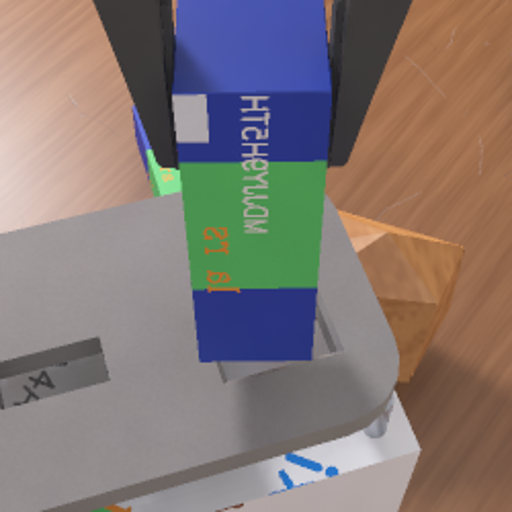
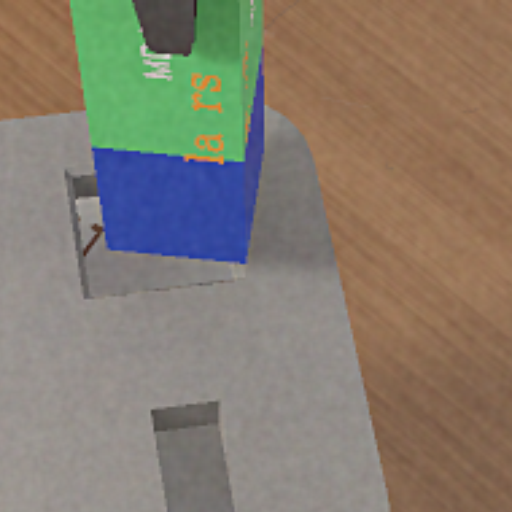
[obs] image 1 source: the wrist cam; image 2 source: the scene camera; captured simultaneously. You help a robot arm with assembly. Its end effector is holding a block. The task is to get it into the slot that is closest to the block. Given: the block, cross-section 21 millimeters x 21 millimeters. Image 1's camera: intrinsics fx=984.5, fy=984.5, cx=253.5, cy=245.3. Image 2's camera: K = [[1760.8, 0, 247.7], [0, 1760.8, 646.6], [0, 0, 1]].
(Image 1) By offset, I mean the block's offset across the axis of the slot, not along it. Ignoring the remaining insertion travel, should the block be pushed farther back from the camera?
Yes.
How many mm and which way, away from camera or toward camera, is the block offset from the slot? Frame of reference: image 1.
5.8 mm toward the camera.
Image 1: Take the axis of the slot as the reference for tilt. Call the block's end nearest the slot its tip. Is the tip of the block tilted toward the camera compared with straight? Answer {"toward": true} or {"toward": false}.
{"toward": true}
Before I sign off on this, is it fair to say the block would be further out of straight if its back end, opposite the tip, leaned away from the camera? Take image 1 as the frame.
Yes
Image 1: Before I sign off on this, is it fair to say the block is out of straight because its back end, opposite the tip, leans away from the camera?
Yes
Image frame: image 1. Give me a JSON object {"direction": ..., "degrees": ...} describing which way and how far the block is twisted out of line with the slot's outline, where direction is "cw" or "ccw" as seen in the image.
{"direction": "cw", "degrees": 17}
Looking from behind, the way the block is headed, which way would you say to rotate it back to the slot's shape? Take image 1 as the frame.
Counterclockwise.
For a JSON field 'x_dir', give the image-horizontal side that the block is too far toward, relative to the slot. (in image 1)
left
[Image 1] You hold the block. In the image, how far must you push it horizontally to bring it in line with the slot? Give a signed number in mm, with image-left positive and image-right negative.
-2.1 mm
